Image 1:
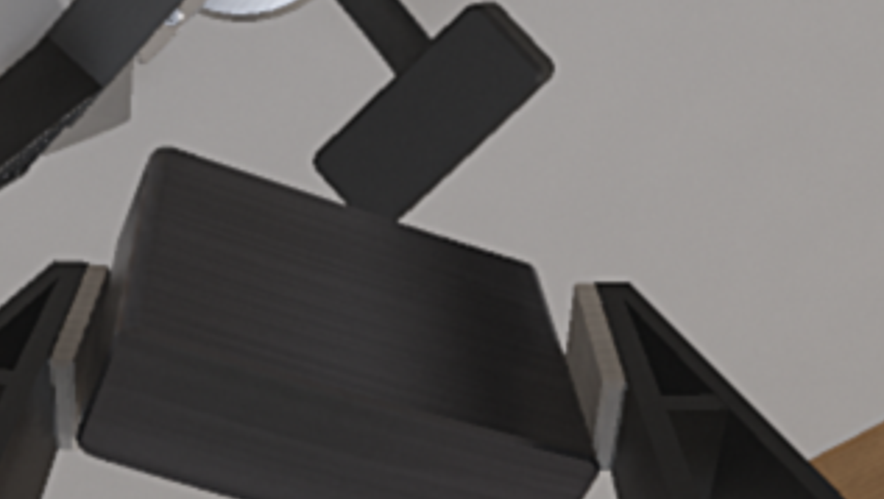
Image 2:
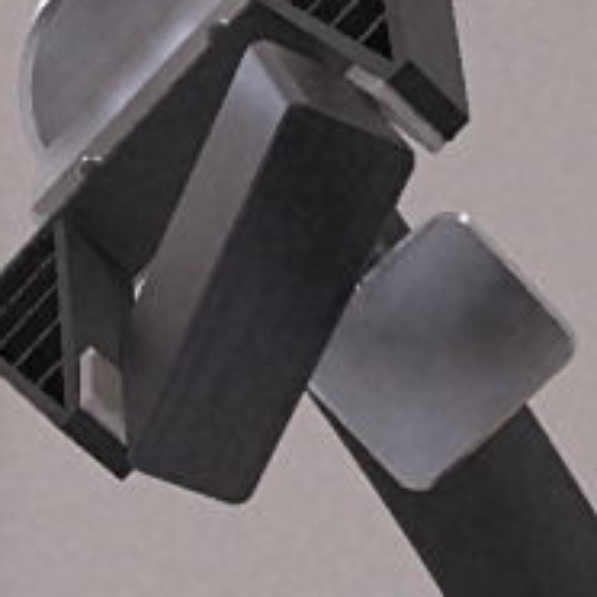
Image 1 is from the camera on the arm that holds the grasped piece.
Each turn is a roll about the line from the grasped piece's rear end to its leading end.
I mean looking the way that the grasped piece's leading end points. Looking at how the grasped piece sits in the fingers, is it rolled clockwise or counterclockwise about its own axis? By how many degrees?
Clockwise, 20 deg
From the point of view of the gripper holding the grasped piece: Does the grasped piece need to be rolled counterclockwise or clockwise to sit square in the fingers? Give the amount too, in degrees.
Counterclockwise, 20 deg
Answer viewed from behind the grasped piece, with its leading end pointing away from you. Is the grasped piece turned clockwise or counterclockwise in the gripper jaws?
Clockwise
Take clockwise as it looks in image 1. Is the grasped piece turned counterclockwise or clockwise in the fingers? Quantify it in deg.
Clockwise, 20 deg
